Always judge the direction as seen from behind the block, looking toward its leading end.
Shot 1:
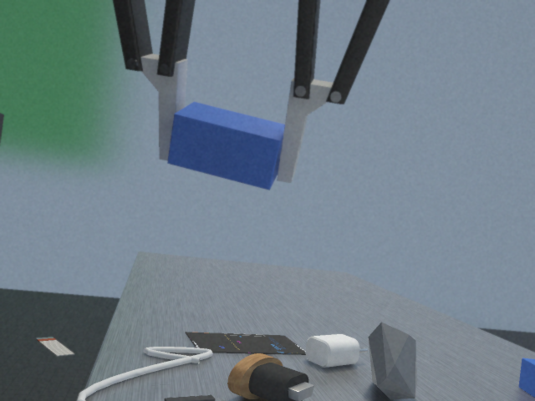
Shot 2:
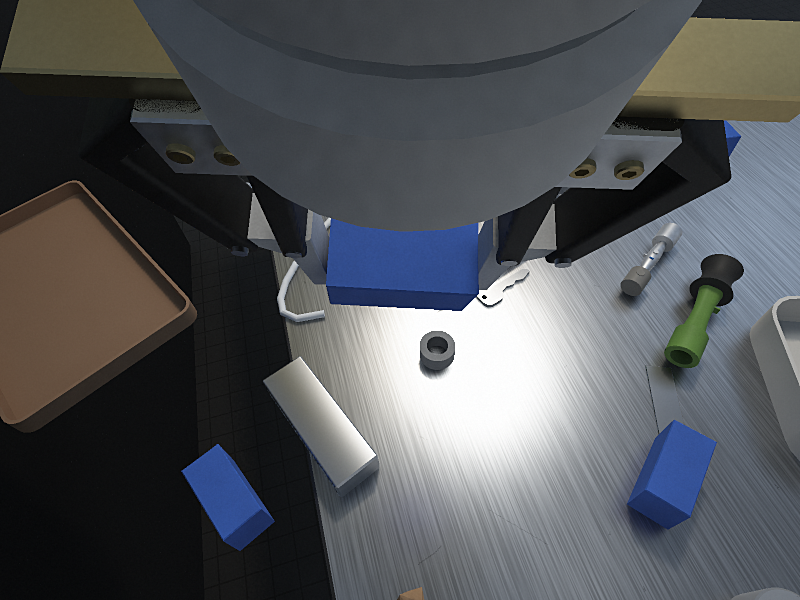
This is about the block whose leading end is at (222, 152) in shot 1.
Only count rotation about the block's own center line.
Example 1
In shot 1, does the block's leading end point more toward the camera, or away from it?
toward
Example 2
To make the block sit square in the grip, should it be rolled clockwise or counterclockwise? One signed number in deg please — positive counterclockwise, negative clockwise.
-4.5
